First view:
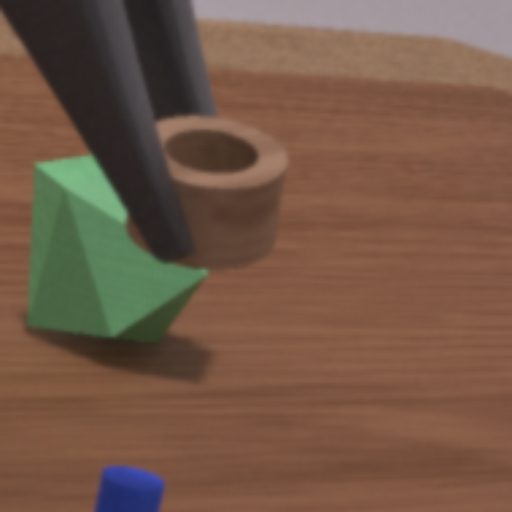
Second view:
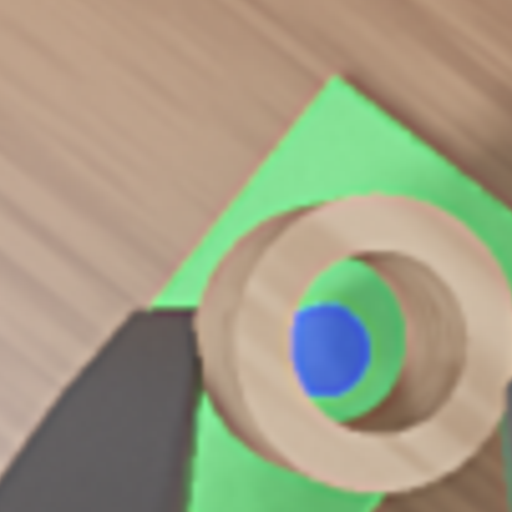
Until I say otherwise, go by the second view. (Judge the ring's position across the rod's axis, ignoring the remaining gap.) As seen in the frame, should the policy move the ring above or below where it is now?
Below
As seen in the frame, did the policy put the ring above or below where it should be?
Above
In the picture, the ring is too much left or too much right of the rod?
Too much right
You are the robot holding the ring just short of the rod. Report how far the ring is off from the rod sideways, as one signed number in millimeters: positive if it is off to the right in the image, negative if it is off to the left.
+1.0 mm
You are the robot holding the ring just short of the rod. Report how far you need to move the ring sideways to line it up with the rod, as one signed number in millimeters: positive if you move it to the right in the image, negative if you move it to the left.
-1.0 mm
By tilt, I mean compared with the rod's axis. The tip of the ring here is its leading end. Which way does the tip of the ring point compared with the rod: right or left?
Left
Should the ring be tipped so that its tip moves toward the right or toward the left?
Its tip should move toward the right.
